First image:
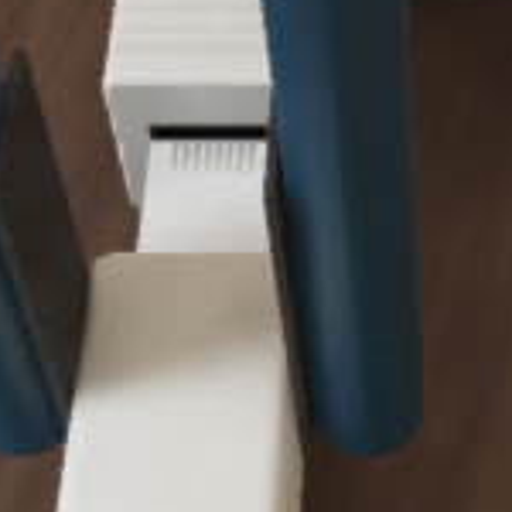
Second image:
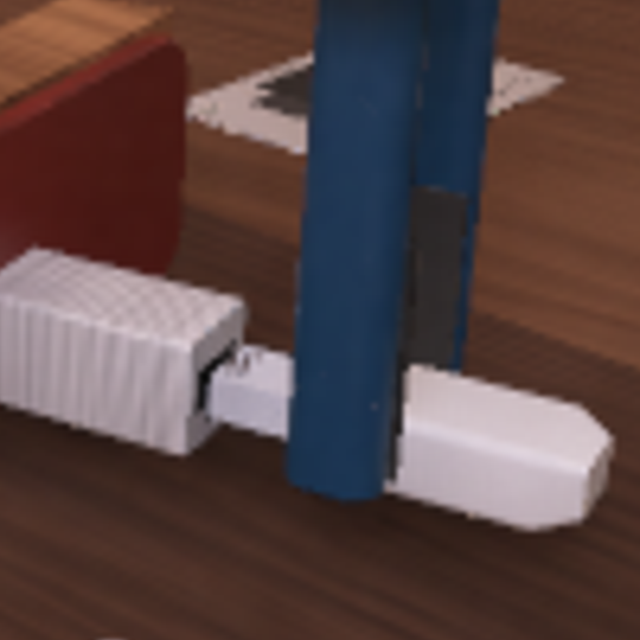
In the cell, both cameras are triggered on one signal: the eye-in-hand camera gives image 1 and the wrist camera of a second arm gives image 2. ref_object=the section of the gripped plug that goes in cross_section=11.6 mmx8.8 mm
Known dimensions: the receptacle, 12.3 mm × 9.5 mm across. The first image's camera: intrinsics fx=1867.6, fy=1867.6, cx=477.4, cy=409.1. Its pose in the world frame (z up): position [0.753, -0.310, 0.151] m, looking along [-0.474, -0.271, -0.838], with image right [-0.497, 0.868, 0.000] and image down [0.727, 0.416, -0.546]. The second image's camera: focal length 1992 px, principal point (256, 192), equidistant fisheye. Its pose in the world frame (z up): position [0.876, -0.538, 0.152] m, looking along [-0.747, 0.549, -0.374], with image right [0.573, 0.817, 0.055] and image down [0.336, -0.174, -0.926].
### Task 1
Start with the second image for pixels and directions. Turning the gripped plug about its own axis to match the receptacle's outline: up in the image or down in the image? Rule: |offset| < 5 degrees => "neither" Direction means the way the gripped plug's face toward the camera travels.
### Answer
neither

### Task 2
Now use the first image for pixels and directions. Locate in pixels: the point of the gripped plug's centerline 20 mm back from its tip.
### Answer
(200, 338)

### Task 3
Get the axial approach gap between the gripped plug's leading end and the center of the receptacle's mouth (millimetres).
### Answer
2

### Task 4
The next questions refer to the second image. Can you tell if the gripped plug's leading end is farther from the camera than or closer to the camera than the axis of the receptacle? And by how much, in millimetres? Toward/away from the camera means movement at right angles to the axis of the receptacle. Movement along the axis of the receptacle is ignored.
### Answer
0 mm

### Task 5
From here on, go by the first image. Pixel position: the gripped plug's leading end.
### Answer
(219, 163)

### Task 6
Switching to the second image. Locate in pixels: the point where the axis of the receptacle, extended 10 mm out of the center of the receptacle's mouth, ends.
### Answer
(278, 394)

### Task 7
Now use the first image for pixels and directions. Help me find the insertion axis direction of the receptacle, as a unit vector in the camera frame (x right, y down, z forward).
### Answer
[0.00, -0.84, 0.55]

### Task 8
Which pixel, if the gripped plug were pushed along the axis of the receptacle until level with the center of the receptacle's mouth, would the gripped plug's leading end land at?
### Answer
(220, 150)

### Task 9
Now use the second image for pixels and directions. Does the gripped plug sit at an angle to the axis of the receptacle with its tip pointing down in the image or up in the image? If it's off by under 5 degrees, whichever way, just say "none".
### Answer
none

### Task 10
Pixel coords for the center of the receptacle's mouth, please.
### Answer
(216, 378)

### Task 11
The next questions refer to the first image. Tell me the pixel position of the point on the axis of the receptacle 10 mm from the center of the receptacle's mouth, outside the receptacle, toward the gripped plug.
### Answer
(210, 234)

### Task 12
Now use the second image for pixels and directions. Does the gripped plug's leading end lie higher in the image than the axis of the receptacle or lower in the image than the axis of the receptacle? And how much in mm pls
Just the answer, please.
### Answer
0 mm

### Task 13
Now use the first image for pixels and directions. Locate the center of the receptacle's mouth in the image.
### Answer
(219, 150)

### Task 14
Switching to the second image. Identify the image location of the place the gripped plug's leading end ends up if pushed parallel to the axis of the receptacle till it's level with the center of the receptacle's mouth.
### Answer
(216, 377)

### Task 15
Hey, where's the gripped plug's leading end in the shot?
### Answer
(226, 380)

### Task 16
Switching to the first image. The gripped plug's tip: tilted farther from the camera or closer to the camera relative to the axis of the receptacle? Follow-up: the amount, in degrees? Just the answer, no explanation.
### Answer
0 degrees
